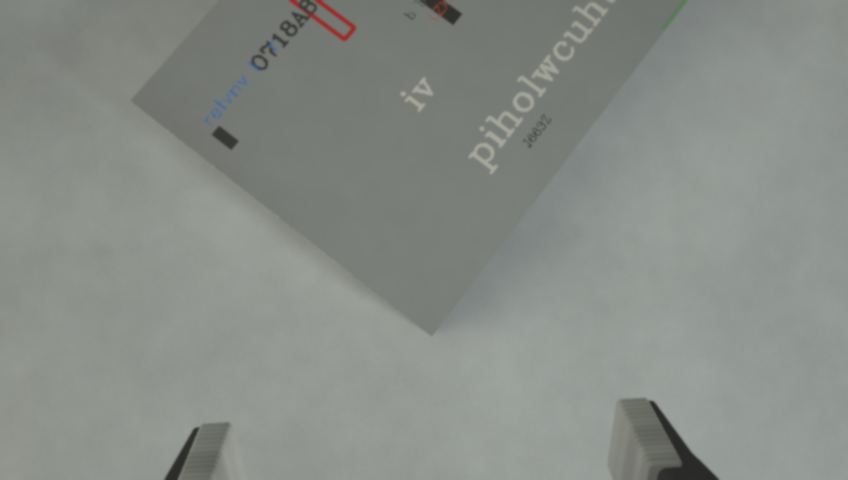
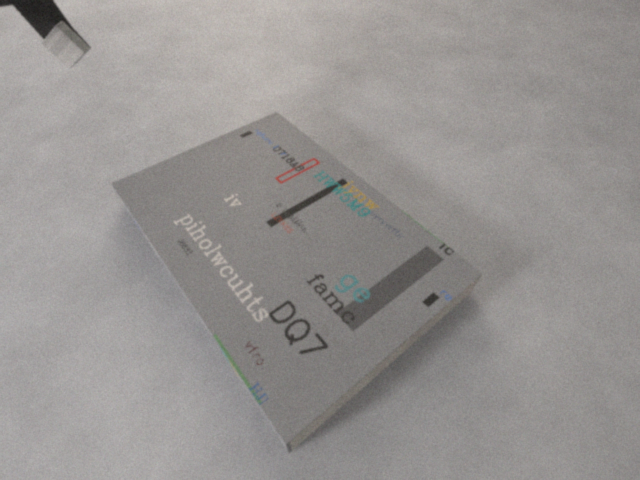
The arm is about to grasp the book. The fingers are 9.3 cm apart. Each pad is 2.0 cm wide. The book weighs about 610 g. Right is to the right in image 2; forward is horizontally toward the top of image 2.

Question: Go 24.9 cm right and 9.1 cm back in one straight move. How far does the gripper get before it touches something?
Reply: All the way
